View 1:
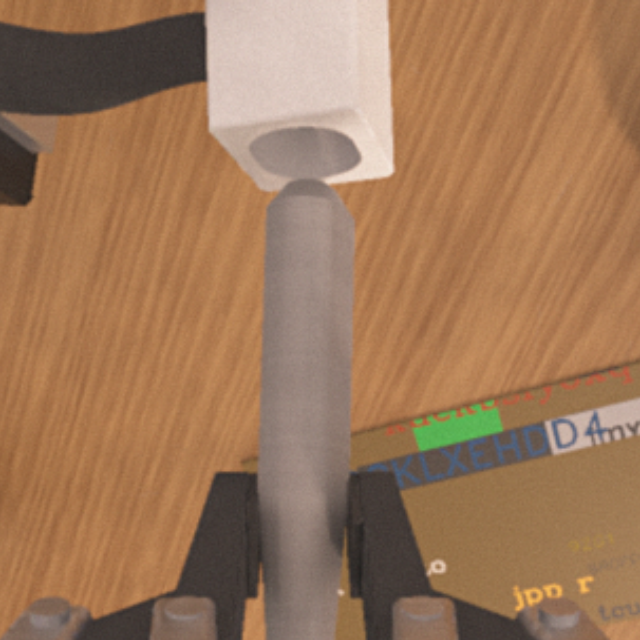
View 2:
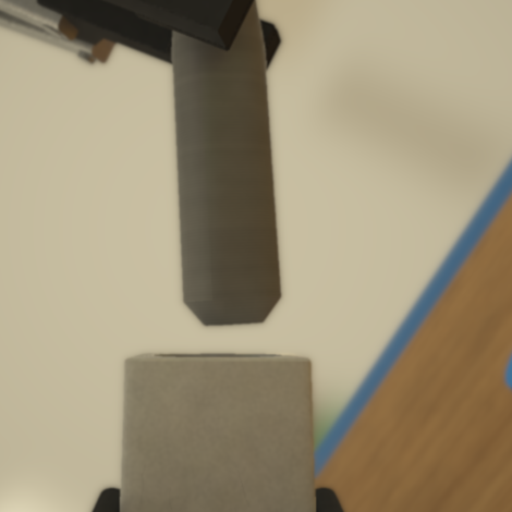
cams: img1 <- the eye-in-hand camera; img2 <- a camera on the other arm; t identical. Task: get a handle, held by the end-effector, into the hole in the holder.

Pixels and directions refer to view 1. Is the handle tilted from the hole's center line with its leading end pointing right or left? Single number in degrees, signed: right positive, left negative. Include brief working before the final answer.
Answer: Leading end at [311, 191]
50 mm back along its center line: [303, 516]
If it were straight, that would be at [321, 517]
The difference has a component of 18.2 px left
At about 6.75 px/mm, that's 18.2 / 6.75 = 2.7 mm
Its rear end leans asin(2.7 / 50) = 3° that way, so its leading end points right
=> 3
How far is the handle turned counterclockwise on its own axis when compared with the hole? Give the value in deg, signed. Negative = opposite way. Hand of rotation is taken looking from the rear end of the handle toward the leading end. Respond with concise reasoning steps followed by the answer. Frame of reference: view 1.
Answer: Across its leading end, its midline runs from [291, 194] to [332, 187]
Matched to the hole, that would run from [289, 193] to [333, 189]
So it's rolled about 10° counterclockwise
=> 10
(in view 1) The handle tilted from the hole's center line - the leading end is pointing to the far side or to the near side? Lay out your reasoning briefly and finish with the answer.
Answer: If it were straight, the handle would be seen about 70° from end-on
It's seen about 68° from end-on
Its rear end leans 70 - 68 = 2° to the near side, so its leading end points to the far side
=> Far side
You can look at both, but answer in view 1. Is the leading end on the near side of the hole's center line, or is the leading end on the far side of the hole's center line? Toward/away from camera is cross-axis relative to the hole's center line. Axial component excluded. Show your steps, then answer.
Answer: View 1: leading end at [311, 191], hole at [306, 154]
View 2: leading end at [233, 324], hole at [217, 355]
Let g be the gap along the axis, d the offset away from view 1's camera, and s the offset to the right in view 1
s ≈ 0.6 mm
In view 1 it looks 5.4 mm out along the axis: 0.93 g + 0.37 d = 5.4
In view 2 it looks 2.6 mm across the axis (right is positive): 0.97 d + 0.25 s = 2.6
Solving: g = 4.8 mm, d = 2.5 mm
=> Far side
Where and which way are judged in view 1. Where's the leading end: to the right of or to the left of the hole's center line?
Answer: Right
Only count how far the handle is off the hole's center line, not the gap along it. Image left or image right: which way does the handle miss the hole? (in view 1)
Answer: Image right
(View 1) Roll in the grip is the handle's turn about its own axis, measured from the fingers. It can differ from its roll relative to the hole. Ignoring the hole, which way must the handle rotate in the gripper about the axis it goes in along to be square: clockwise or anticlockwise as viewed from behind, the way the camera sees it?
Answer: clockwise
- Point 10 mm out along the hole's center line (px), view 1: [308, 219]
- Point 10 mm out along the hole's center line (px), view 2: [217, 292]
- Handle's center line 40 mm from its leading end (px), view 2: [220, 88]
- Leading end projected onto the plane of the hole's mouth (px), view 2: [233, 355]
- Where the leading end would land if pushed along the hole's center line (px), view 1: [310, 160]
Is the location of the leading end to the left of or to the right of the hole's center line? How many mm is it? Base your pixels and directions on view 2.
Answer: Right, 2.6 mm
